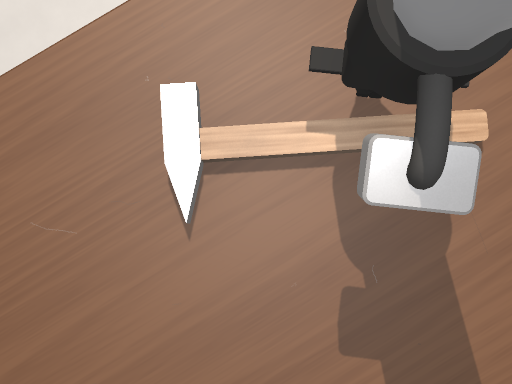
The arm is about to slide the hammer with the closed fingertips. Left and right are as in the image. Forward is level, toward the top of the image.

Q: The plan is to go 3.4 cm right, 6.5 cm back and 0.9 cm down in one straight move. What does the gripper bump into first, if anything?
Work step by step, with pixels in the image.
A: Path of the gripper's tip: (369, 91) to (415, 185)
Height above the table: 1.2 cm to 0.3 cm
After 1.3 cm, a finger hits the hammer at (392, 115).
Answer: The hammer
